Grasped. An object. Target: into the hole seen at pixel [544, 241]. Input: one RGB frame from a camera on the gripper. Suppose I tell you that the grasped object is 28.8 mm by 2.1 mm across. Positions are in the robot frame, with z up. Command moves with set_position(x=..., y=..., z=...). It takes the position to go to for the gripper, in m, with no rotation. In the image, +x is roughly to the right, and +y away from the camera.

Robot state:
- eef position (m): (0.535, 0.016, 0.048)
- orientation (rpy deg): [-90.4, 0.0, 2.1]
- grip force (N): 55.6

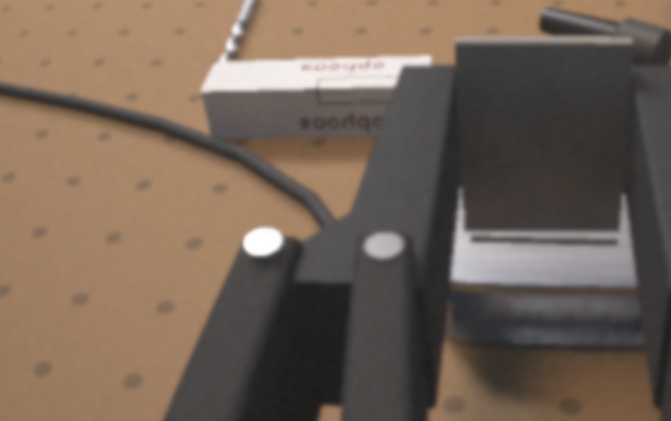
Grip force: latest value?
55.6 N
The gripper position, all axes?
(0.535, 0.016, 0.048)
